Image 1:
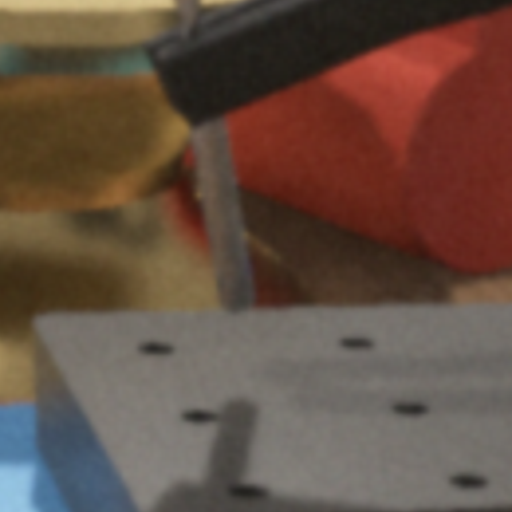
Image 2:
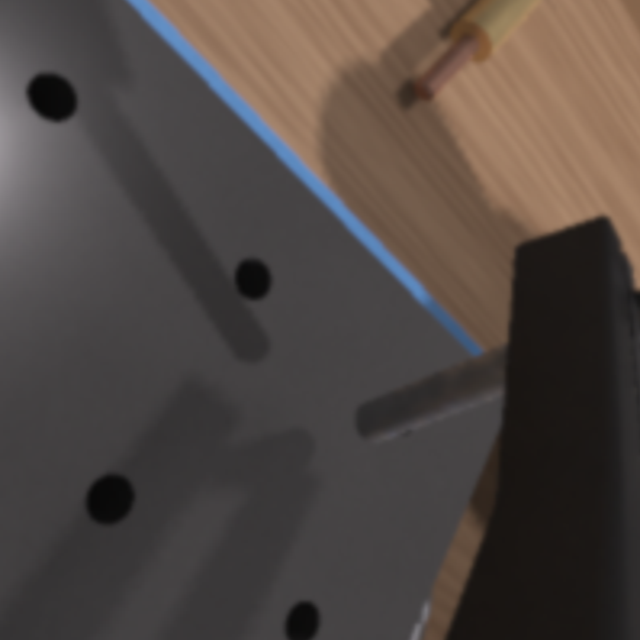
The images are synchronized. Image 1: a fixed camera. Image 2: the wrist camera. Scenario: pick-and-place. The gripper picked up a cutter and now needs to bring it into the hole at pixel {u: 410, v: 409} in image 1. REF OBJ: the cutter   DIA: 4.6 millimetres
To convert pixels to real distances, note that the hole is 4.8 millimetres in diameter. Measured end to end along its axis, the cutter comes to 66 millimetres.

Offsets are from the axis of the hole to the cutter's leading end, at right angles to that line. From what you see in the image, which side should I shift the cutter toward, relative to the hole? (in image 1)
The right
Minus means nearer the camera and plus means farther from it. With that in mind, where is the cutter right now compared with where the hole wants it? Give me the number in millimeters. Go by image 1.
+11 mm
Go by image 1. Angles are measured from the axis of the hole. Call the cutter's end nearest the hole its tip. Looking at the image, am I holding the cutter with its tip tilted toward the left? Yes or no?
No
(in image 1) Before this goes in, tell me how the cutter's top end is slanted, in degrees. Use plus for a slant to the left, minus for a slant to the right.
+8.6°
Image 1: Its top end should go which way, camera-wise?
Away from the camera.
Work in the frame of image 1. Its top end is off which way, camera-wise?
Toward the camera.
